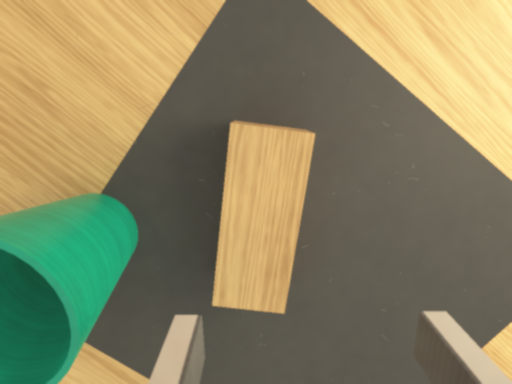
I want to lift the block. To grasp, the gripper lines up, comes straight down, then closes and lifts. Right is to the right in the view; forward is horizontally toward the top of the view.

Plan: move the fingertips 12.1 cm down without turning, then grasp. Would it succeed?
No

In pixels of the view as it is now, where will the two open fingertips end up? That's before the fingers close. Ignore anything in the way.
(232, 214) and (330, 212)

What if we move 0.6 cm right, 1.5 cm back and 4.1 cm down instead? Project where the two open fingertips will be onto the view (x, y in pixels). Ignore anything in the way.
(231, 300) and (380, 298)

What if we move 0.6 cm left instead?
(186, 336) and (398, 333)

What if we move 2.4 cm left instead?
(129, 336) and (340, 333)
